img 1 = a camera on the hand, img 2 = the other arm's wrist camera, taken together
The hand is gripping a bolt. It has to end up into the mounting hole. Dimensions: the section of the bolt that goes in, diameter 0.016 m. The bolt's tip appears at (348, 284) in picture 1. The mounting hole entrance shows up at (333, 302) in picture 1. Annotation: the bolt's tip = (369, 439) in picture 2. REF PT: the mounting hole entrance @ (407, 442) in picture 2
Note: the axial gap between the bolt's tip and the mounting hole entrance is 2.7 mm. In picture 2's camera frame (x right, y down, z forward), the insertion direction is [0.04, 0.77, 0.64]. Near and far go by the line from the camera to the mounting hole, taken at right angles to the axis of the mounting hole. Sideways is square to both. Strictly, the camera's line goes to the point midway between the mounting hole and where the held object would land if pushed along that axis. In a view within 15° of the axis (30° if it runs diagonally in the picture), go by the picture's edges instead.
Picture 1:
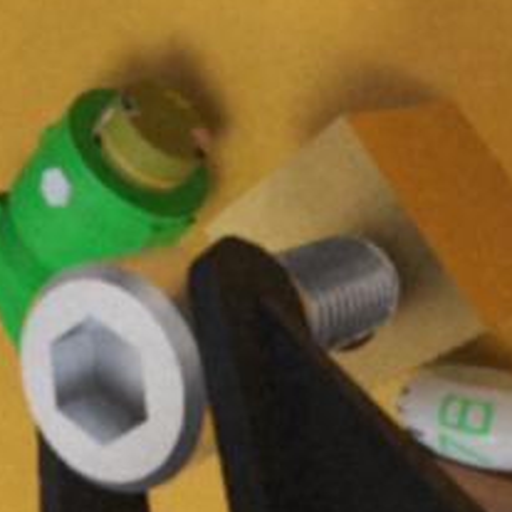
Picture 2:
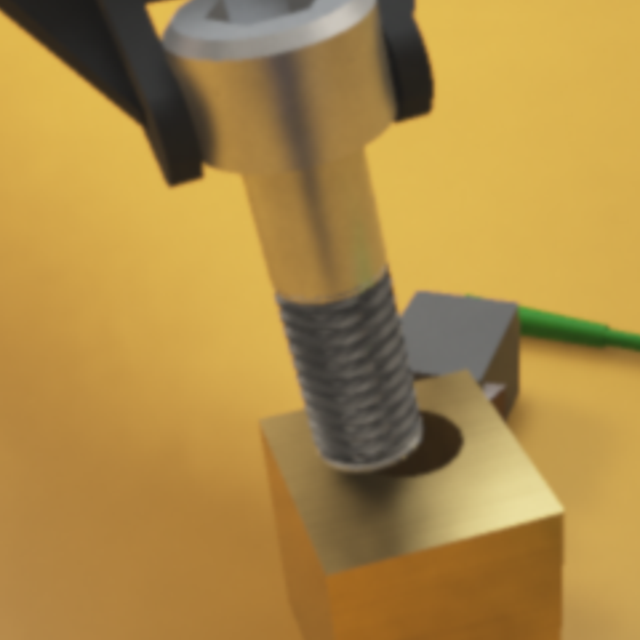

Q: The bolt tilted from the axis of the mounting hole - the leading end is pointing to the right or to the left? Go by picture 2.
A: right
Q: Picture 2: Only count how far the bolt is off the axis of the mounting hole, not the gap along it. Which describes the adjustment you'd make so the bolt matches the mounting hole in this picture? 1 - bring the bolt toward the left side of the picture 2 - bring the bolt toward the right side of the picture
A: 2
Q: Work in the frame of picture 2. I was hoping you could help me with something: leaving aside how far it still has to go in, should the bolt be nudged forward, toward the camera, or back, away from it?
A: back
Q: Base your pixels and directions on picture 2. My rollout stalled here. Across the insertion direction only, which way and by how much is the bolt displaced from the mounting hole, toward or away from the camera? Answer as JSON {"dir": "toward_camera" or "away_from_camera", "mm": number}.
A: {"dir": "toward_camera", "mm": 2}
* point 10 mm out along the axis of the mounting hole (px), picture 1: (297, 314)
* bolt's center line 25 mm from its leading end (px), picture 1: (269, 314)
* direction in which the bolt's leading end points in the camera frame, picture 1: [0.68, -0.10, 0.73]
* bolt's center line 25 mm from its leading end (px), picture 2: (333, 288)
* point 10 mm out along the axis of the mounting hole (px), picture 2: (403, 385)
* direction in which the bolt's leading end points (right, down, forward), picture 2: [0.15, 0.76, 0.64]
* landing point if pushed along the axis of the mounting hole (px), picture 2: (371, 454)
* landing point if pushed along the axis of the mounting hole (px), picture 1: (357, 281)
